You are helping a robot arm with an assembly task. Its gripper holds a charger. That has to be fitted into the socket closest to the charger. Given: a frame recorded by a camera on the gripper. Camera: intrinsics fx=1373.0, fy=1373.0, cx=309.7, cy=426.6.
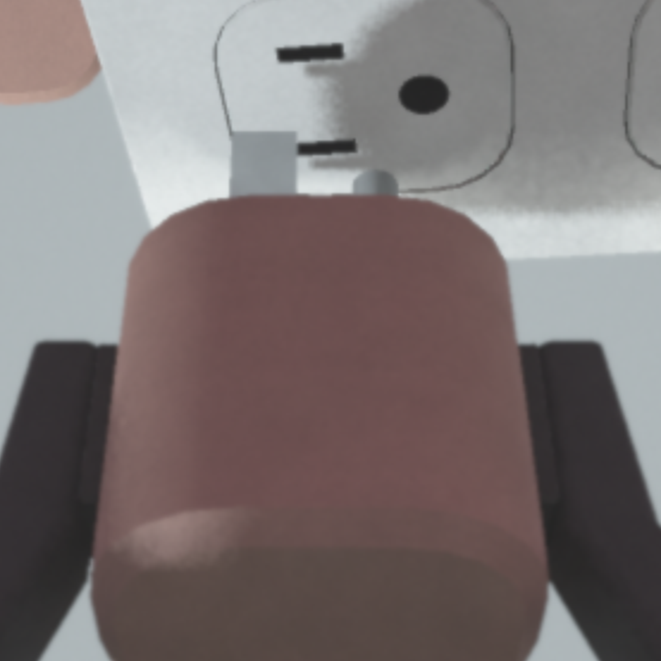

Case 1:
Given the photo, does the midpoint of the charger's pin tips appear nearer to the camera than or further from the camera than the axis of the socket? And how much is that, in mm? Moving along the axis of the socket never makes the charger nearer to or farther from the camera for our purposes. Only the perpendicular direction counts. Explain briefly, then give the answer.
Tip at (317, 184), socket at (367, 98)
Gap along the axis ≈ 9.3 mm
Pushed straight in, it lands at (320, 122)
Its miss has a component of 25.0 px further from the camera
Scale that way ≈ 7.38 px/mm
Offset = 25.0 / 7.38 = 3.4 mm
=> 3.4 mm further
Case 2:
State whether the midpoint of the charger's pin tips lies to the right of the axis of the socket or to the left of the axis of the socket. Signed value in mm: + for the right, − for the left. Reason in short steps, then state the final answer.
Tip at (317, 184), socket at (367, 98)
Gap along the axis ≈ 9.3 mm
Pushed straight in, it lands at (320, 122)
Its miss has a component of 45.4 px to the left
Scale that way ≈ 9.58 px/mm
Offset = 45.4 / 9.58 = 4.7 mm
=> -4.7
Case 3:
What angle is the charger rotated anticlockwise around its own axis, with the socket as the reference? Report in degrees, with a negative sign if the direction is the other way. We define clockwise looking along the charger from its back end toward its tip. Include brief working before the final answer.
Across its tip, its midline runs from (236, 184) to (397, 184)
Matched to the socket, that would run from (237, 192) to (397, 177)
So it's rolled about 7° clockwise
=> -7
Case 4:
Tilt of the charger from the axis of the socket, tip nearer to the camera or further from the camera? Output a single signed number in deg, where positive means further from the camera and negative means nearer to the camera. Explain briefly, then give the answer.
If it were straight, the charger would be seen about 44° from end-on
It's seen about 40° from end-on
Its back end leans 44 - 40 = 4° nearer to the camera, so its tip points further from the camera
=> 4
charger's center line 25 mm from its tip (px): (317, 367)
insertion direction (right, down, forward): [0.04, -0.81, 0.58]
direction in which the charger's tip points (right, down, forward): [0.00, -0.77, 0.64]
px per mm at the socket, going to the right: 9.7
